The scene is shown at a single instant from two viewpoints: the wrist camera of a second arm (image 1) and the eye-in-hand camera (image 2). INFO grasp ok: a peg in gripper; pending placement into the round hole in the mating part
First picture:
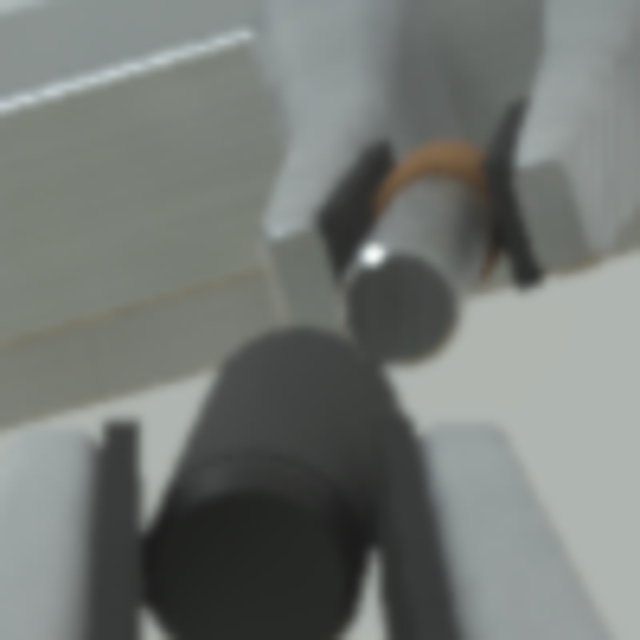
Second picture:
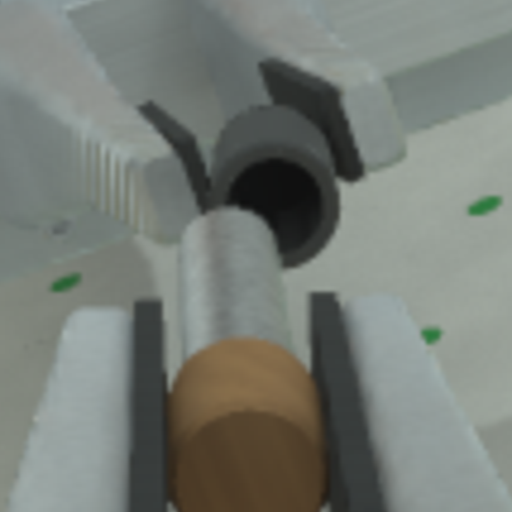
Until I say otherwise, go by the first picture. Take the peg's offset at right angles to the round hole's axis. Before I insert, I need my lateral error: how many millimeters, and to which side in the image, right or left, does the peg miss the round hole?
3 mm, right

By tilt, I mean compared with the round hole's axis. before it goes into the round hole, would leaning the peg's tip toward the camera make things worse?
yes

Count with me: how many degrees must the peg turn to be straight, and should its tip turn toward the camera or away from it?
6 degrees, away from the camera.

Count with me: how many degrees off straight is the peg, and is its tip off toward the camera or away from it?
6 degrees, toward the camera.

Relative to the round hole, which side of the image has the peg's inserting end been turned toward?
Left

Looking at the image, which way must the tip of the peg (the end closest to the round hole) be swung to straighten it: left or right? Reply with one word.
right

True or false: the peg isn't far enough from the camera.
True

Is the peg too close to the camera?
Yes.
